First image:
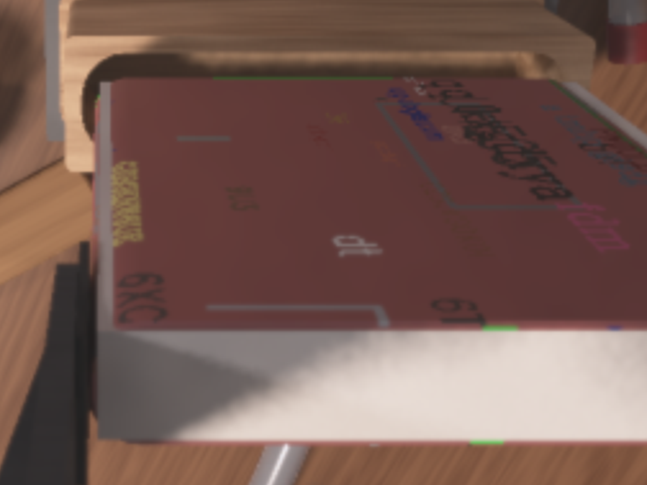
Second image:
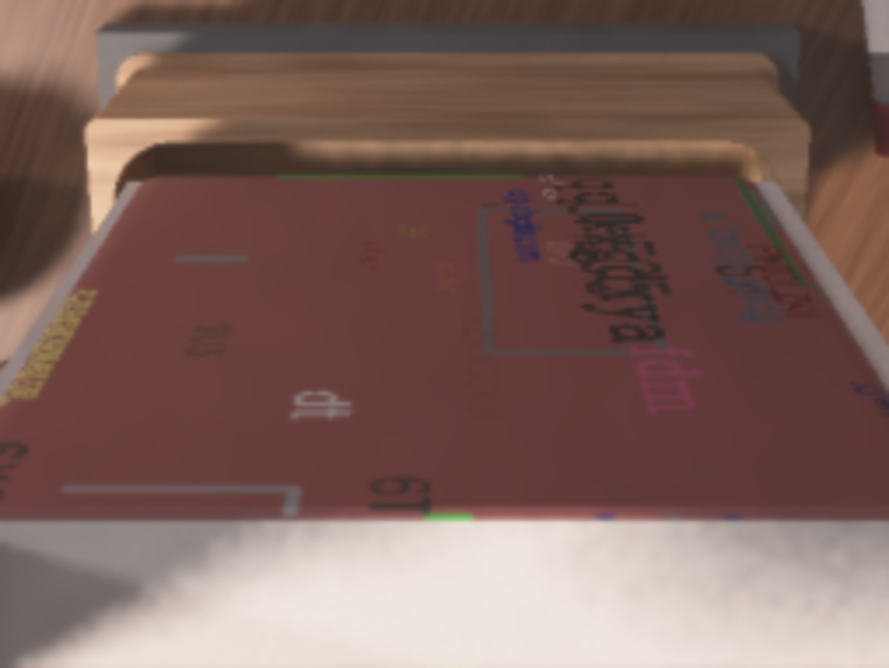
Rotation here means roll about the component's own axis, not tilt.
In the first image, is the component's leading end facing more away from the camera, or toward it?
away
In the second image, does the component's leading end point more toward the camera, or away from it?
away
